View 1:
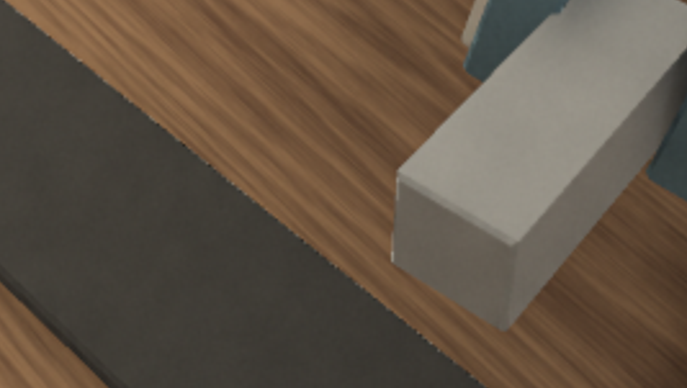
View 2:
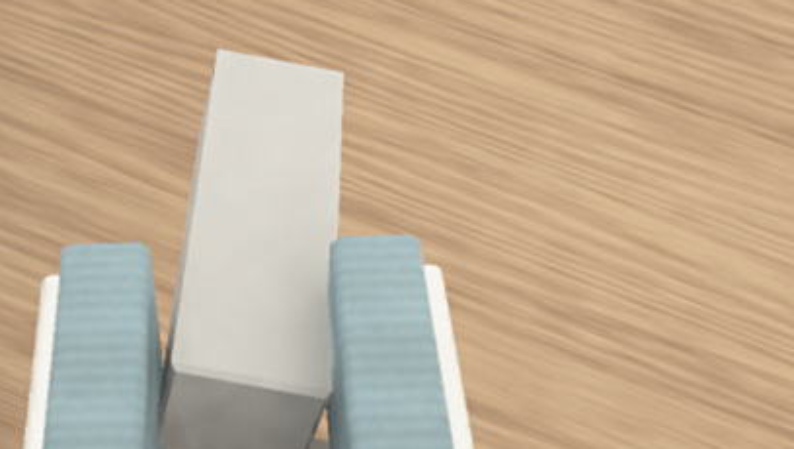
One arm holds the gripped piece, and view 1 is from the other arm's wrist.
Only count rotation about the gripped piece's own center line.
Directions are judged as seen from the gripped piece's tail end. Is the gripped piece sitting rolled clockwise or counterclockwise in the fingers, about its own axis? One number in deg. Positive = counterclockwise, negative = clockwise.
-11

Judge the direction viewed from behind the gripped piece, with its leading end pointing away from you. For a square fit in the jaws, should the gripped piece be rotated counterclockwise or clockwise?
counterclockwise
